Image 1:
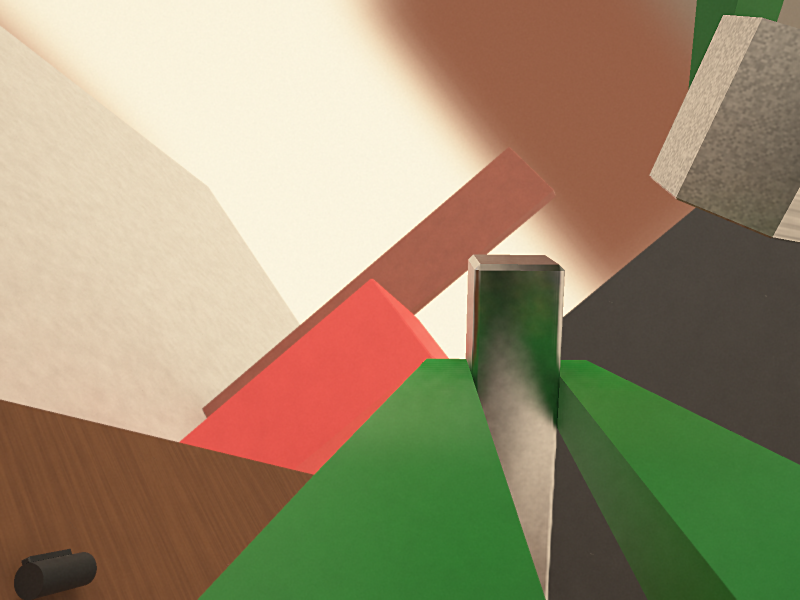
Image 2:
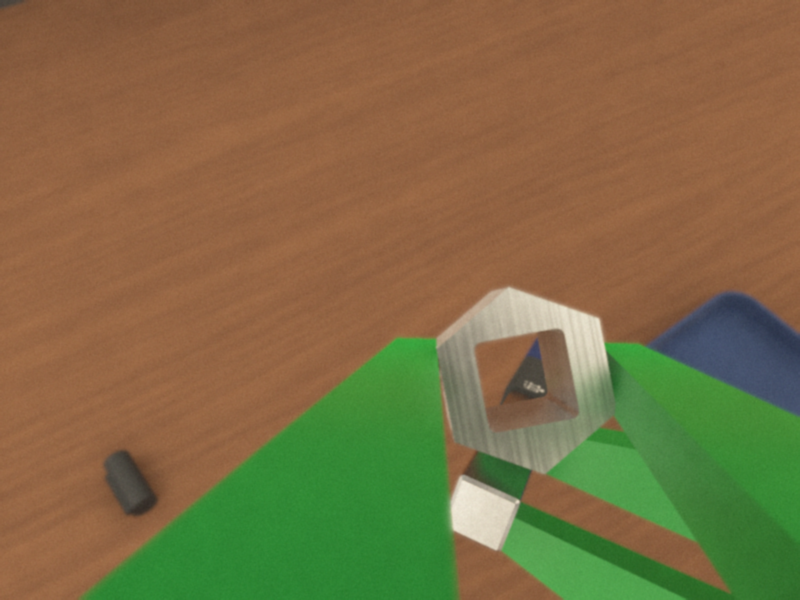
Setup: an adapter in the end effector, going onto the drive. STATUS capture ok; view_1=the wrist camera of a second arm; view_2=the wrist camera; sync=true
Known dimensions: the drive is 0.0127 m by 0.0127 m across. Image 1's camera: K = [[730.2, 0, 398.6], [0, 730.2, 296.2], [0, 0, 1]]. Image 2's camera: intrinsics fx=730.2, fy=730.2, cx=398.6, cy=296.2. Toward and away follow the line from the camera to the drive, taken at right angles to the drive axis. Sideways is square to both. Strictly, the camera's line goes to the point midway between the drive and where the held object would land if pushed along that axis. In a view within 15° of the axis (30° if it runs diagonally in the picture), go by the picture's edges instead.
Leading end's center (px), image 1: (732, 211)
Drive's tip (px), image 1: (514, 259)
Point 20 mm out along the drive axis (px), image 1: (519, 119)
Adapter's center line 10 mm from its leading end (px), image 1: (765, 148)
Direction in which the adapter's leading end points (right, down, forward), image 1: [-0.30, 0.88, 0.38]
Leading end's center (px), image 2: (505, 366)
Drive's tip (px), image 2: (479, 515)
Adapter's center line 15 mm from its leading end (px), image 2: (516, 374)
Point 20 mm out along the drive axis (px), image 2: (453, 569)
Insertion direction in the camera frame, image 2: [0.33, -0.19, 0.93]
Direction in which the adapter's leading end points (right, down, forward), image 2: [0.03, 0.02, 1.00]
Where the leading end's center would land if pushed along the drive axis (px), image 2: (512, 355)
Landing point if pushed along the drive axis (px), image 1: (728, 257)
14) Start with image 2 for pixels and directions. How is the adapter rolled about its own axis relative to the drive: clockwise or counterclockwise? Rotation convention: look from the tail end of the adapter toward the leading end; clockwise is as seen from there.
Counterclockwise
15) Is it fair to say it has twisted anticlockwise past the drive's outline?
Yes
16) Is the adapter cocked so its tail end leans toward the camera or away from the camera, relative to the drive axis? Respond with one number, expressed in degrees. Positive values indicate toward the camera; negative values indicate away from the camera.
19
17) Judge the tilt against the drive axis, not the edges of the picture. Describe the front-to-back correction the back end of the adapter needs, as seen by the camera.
Leaning away from the camera
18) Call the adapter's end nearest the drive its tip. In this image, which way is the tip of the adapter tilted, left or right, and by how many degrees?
Left, 10 degrees
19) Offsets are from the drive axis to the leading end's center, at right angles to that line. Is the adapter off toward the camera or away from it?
toward
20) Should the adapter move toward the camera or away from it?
away
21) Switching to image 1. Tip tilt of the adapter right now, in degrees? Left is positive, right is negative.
+20°
